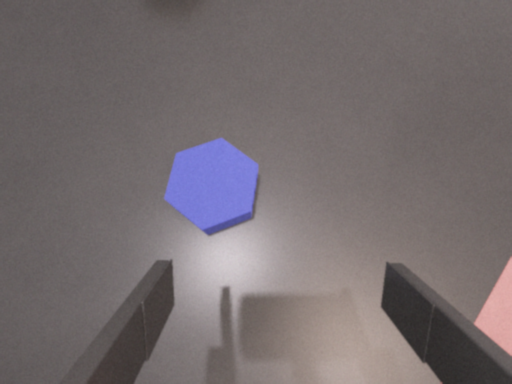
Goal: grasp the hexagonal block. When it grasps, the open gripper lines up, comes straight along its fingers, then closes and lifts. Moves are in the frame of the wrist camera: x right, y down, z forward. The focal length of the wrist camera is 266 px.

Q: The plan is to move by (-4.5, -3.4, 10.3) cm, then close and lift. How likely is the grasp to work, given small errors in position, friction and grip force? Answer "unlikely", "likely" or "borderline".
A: unlikely
